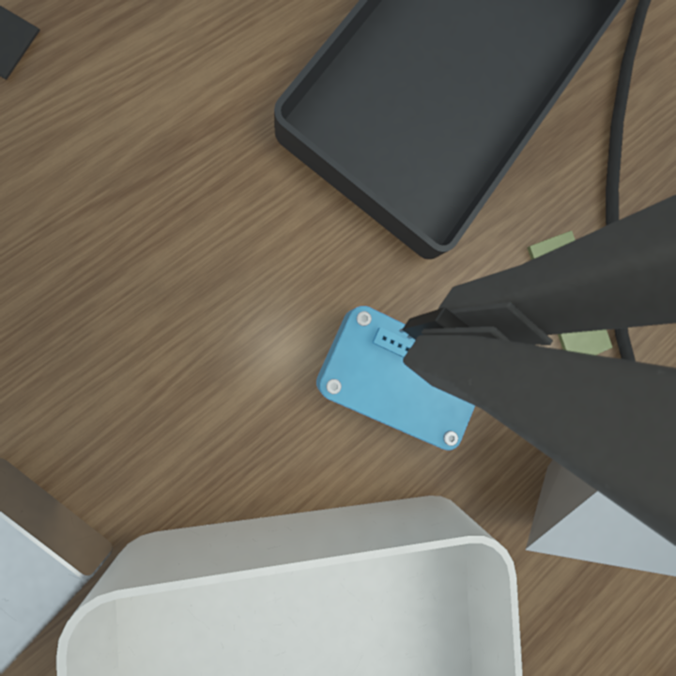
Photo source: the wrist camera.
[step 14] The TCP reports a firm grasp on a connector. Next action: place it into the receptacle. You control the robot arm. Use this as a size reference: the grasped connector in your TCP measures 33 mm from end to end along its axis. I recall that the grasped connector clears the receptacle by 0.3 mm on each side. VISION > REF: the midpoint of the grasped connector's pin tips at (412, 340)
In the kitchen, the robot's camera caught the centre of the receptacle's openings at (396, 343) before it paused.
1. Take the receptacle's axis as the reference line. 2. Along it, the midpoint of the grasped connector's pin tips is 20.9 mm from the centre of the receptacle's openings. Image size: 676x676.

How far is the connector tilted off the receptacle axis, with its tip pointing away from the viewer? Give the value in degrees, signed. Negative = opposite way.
-2
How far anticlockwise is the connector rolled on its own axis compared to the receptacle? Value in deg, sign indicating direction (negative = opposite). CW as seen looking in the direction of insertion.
-12
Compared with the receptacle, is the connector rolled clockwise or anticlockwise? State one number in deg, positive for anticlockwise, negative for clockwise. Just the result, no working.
-12
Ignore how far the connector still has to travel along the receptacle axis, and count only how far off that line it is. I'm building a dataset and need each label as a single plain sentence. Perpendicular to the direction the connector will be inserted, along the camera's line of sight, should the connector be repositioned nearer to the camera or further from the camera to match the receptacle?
It should be repositioned further from the camera.
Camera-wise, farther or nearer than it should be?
Nearer
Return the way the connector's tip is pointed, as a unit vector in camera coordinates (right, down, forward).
[-0.19, 0.08, 0.98]
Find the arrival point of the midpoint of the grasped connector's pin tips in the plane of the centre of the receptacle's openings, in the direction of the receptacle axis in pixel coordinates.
(393, 340)
